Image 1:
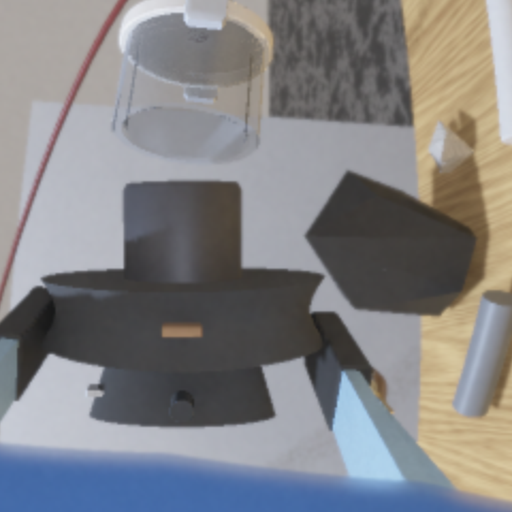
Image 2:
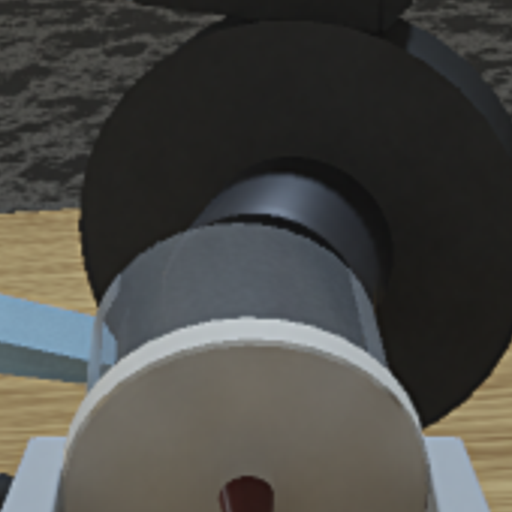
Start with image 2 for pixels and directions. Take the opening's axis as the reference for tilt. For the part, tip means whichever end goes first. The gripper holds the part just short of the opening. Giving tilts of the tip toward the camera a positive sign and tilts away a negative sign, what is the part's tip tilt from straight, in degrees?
+9°

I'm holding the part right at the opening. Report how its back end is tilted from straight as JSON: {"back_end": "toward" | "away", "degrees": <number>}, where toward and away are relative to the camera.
{"back_end": "away", "degrees": 9}

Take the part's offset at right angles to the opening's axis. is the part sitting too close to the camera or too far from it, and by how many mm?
too far from the camera, 0.8 mm

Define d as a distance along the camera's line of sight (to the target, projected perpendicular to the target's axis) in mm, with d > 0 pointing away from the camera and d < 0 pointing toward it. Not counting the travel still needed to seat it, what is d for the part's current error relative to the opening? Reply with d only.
0.8

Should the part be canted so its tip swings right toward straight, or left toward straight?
Right

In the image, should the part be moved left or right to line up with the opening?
Left

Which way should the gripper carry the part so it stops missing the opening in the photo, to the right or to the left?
It should carry it to the left.

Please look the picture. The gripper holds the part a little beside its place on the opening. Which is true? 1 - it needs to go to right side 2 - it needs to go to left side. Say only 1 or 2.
2
